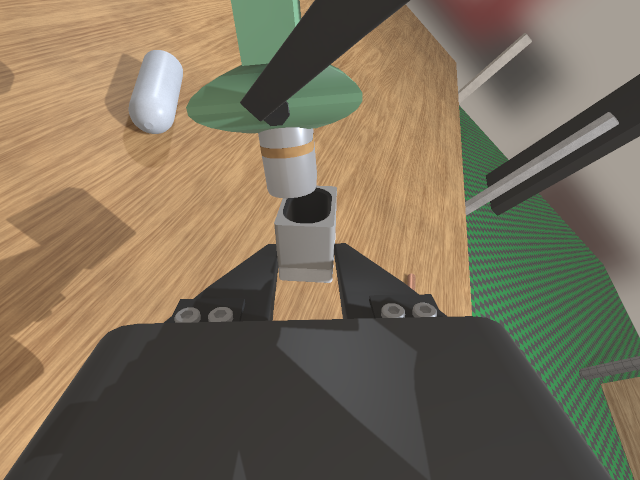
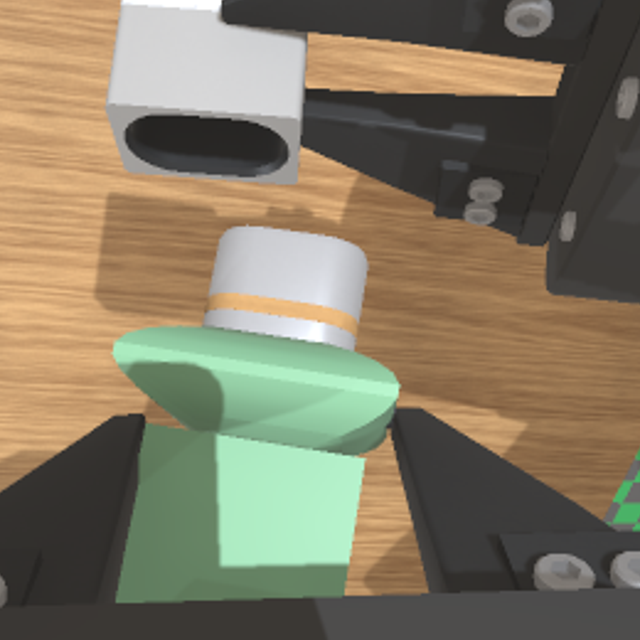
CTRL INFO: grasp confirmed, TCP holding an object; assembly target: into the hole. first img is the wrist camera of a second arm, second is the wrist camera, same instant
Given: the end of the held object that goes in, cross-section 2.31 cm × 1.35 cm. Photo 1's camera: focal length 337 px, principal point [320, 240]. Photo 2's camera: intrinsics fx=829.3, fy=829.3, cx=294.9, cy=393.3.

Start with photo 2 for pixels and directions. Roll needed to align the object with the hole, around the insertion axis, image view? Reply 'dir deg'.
cw 5

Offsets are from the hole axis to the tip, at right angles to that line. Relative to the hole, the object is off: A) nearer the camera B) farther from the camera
B

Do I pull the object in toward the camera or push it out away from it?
Pull it in toward the camera, 1.3 mm.

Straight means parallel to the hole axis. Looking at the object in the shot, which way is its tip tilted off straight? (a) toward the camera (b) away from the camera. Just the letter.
a

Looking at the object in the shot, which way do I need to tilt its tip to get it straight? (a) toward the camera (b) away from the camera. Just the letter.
b

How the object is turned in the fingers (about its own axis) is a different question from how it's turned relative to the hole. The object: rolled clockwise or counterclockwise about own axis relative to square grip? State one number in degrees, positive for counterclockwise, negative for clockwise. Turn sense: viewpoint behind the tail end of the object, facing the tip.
5

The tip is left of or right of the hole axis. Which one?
Right
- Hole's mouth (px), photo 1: [308, 203]
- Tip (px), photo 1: [293, 183]
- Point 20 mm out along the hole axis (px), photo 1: [306, 147]
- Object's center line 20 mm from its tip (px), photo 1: [284, 109]
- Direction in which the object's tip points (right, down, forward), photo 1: [0.08, 0.87, 0.49]
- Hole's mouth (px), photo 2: [207, 147]
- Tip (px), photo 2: [294, 247]
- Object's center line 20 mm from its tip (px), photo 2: [271, 373]
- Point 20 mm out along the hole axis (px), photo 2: [193, 265]
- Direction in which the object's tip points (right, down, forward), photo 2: [0.17, -0.97, 0.19]
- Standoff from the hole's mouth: 14.7 mm
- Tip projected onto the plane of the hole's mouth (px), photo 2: [301, 162]
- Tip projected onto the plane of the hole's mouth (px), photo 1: [295, 226]

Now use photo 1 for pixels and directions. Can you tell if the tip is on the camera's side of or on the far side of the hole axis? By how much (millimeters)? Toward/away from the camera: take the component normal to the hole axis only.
14.2 mm to the camera's side
